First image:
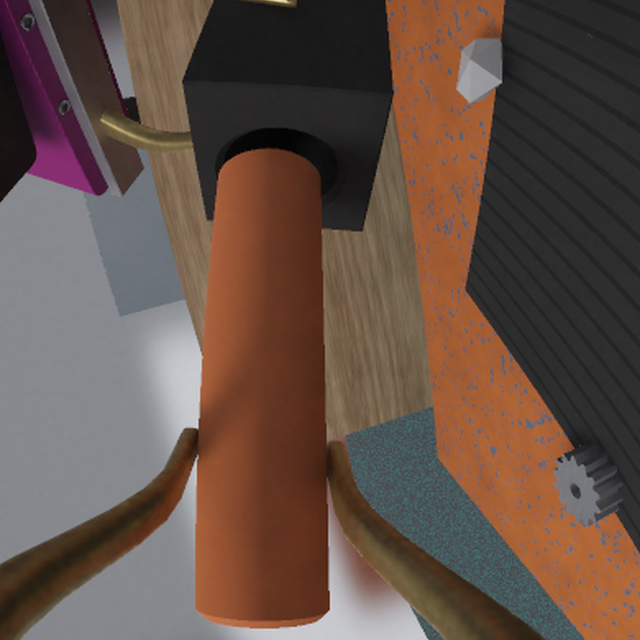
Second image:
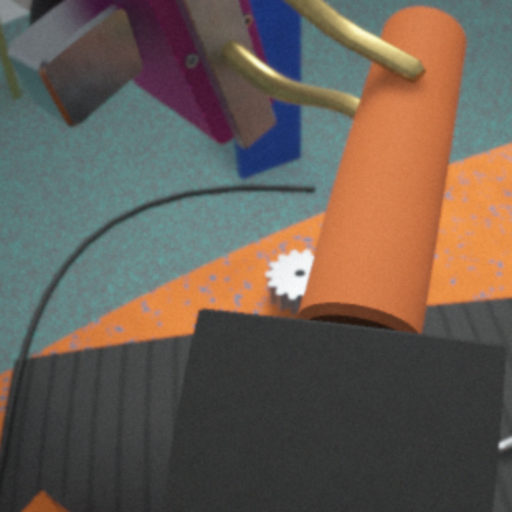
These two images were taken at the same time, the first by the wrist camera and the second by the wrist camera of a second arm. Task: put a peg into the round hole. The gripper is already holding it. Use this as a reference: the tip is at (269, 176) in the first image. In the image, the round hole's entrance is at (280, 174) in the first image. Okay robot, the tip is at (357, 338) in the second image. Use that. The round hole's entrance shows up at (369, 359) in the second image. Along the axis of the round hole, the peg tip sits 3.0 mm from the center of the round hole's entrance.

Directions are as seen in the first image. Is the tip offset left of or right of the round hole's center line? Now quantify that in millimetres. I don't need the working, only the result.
Left, 2.2 mm
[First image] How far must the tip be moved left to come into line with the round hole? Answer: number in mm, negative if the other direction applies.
-2.2
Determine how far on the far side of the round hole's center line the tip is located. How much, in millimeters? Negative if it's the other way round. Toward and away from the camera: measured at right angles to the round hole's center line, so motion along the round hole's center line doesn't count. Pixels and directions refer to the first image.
-2.3
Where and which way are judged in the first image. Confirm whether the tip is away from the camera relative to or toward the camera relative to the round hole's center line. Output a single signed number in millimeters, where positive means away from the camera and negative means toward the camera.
-2.3
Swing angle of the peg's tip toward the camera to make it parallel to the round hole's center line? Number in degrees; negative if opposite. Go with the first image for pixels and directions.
-2.9
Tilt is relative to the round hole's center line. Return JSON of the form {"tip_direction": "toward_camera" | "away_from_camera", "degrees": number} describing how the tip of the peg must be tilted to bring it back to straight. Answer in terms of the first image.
{"tip_direction": "away_from_camera", "degrees": 2.9}
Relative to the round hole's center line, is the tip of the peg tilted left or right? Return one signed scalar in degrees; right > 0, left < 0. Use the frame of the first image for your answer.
-4.3
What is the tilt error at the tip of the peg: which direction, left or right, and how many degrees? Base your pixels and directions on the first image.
Left, 4.3°
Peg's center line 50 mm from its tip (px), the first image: (262, 414)
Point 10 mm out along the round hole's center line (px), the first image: (275, 210)
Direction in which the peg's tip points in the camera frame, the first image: [-0.02, -0.91, 0.42]
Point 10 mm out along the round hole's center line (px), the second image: (376, 305)
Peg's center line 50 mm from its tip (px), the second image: (403, 127)
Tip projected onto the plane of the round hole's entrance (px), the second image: (354, 354)
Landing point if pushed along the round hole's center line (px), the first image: (271, 166)
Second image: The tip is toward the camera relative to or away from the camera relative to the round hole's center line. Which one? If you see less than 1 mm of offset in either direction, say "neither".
Toward
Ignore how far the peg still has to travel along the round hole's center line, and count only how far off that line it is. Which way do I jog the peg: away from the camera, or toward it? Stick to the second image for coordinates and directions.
away
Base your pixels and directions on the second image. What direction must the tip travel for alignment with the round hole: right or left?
Right
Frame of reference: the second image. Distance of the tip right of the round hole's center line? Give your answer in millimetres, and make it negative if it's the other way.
-2.6
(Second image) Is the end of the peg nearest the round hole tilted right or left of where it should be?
left
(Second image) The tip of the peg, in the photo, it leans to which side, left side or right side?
left
